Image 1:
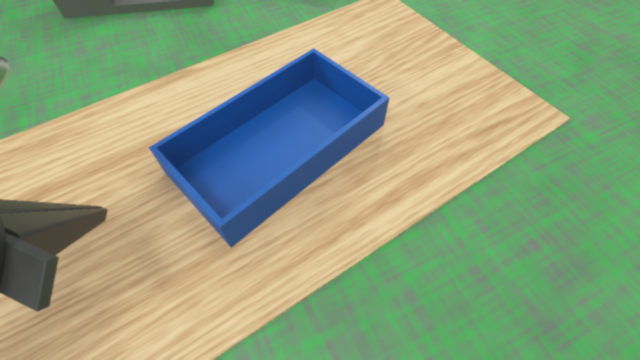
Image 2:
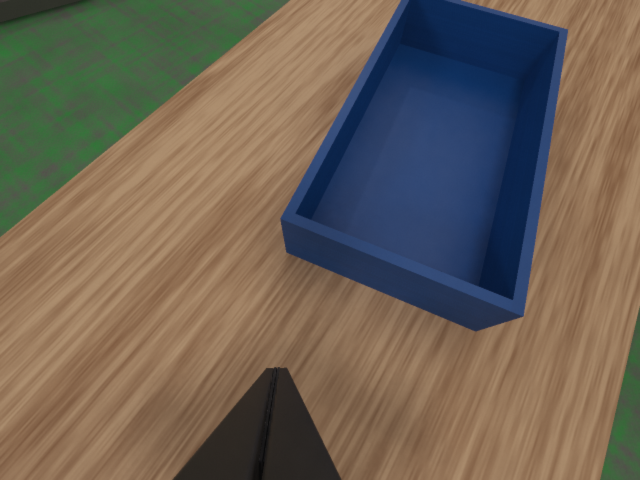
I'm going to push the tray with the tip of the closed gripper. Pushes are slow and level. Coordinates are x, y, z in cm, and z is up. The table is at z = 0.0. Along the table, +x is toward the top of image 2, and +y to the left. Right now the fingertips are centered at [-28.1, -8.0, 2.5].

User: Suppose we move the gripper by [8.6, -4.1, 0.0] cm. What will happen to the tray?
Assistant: It slides, and turns clockwise by about 5° (seen from above).
